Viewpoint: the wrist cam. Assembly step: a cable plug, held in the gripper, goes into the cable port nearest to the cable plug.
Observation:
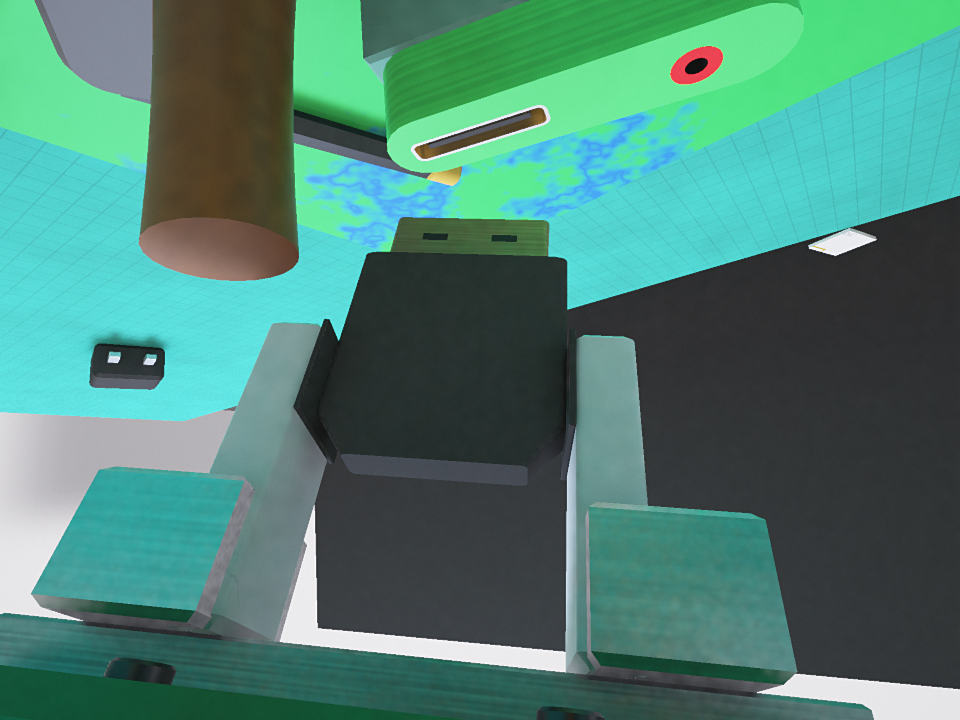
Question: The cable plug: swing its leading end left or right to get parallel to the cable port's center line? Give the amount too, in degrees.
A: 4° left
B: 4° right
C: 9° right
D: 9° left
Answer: D
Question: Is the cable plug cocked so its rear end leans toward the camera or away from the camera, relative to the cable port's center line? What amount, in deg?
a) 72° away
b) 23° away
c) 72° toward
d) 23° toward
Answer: d
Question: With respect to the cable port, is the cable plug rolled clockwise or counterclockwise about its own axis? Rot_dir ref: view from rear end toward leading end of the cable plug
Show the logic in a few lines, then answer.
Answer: Across its leading end, its midline runs from [400, 226] to [549, 229]
Matched to the cable port, that would run from [406, 242] to [546, 211]
So it's rolled about 17° clockwise
Answer: Clockwise
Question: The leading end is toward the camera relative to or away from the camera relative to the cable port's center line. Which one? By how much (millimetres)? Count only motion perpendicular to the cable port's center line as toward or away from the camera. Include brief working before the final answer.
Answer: Leading end at [473, 228], cable port at [478, 134]
Gap along the axis ≈ 24.3 mm
Pushed straight in, it lands at [462, 117]
Its miss has a component of 18.6 px toward the camera
Scale that way ≈ 3.16 px/mm
Offset = 18.6 / 3.16 = 5.9 mm
Answer: 5.9 mm toward
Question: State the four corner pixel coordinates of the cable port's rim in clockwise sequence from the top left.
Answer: [411, 147], [542, 105], [548, 121], [422, 160]
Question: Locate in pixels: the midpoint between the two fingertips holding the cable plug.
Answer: [452, 358]
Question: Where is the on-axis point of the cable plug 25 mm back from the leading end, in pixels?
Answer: [457, 328]
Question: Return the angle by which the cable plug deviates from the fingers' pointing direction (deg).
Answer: 0
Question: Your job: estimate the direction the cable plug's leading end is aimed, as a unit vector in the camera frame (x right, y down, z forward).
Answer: [0.10, -0.81, 0.58]
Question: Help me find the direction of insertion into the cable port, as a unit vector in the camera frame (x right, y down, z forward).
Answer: [-0.09, -0.97, 0.23]
